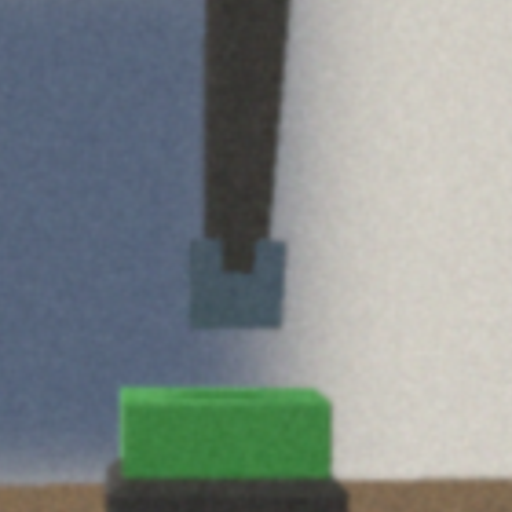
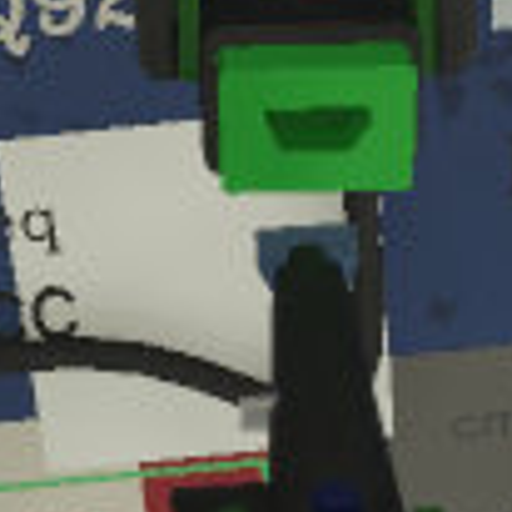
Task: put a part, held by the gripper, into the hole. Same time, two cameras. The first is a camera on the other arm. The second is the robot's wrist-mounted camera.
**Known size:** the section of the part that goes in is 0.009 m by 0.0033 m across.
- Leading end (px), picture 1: (232, 326)
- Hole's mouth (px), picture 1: (223, 395)
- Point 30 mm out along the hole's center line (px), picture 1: (227, 43)
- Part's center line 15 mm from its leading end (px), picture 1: (240, 163)
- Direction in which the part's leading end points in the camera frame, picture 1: [-0.03, 0.98, 0.21]
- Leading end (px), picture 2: (304, 241)
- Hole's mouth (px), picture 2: (317, 131)
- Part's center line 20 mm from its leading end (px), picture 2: (315, 333)
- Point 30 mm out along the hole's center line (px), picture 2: (346, 276)
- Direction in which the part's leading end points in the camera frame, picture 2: [0.00, -0.43, 0.90]
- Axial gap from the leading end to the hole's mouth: 5.4 mm
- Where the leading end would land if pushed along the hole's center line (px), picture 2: (300, 216)
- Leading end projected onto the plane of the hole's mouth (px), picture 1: (231, 383)
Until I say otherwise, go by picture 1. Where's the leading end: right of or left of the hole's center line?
Right
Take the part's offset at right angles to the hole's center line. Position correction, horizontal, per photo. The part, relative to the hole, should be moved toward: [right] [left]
Left
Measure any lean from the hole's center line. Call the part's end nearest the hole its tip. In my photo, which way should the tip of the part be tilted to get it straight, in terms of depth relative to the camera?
Toward the camera
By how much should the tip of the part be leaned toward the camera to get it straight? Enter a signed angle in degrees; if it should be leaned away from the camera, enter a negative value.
3°
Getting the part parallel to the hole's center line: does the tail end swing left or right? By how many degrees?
2 degrees left
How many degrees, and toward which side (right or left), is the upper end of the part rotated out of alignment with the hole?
2° to the right
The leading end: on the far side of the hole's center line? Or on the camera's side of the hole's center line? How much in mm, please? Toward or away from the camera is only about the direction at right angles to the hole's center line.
8.5 mm to the far side
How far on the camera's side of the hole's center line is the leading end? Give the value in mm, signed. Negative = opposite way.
-8.5
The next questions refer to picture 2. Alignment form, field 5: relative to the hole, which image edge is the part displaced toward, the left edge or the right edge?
Left edge
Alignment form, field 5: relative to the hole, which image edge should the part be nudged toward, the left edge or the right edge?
Right edge
